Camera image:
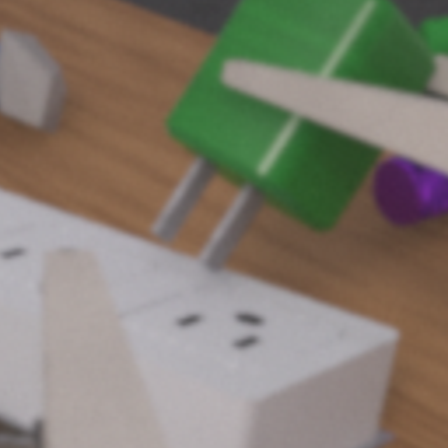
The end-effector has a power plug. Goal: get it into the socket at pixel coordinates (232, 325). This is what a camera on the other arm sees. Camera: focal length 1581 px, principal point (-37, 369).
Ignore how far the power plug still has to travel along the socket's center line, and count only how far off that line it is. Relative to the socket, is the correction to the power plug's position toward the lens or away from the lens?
Toward the lens
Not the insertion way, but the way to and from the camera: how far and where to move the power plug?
19.9 mm closer to the camera
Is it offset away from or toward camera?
Away
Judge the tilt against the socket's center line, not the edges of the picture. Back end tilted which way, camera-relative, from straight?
Away from the camera.
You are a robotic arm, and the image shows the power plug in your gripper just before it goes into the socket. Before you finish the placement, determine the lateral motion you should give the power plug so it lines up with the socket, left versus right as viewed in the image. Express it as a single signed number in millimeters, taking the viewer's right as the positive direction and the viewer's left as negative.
+9.4 mm
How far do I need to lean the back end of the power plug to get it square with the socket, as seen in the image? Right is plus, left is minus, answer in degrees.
-23°
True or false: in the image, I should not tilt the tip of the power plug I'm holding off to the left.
True
